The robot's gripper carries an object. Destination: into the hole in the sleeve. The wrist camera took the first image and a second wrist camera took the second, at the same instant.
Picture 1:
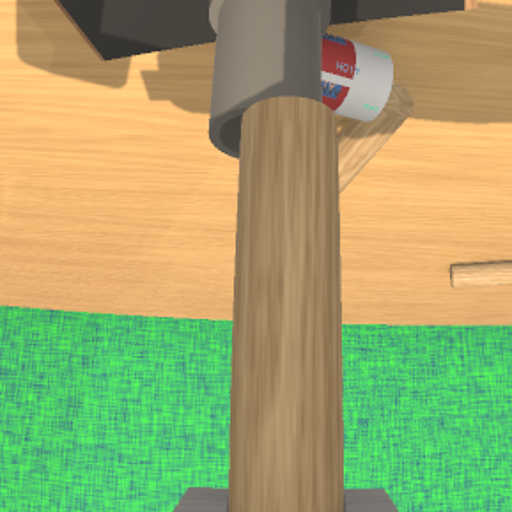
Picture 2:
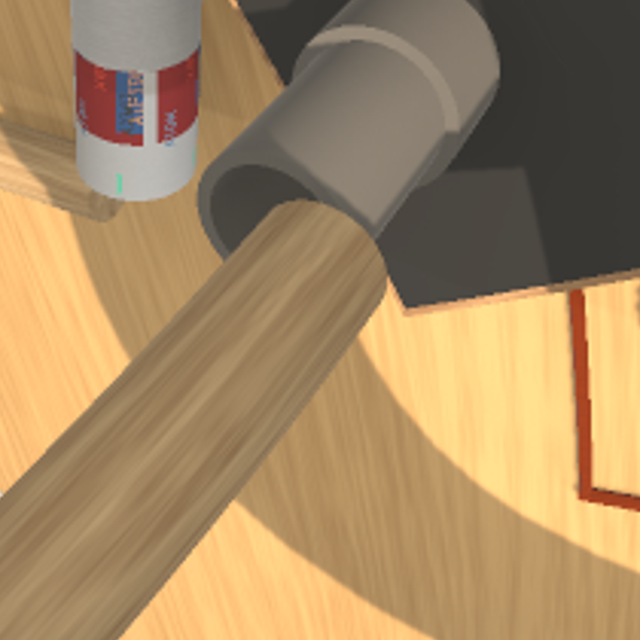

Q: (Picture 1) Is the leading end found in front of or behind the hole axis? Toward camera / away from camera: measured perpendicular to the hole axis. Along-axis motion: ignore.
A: in front
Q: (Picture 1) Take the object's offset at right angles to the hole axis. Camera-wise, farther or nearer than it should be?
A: Nearer
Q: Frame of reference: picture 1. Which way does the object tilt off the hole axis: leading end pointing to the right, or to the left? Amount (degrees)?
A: 0°
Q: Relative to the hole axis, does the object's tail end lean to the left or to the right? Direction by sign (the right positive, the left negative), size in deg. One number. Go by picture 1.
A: 0
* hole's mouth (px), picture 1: [265, 136]
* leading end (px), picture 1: [289, 122]
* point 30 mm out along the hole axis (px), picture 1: [261, 298]
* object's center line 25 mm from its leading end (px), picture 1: [287, 259]
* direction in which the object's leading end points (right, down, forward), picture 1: [0.00, -0.91, 0.42]
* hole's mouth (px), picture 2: [272, 227]
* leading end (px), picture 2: [321, 262]
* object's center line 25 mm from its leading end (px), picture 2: [205, 402]
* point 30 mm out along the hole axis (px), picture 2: [122, 393]
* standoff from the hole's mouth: 0 mm
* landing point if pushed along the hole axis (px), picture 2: [322, 261]
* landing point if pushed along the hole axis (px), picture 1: [289, 121]
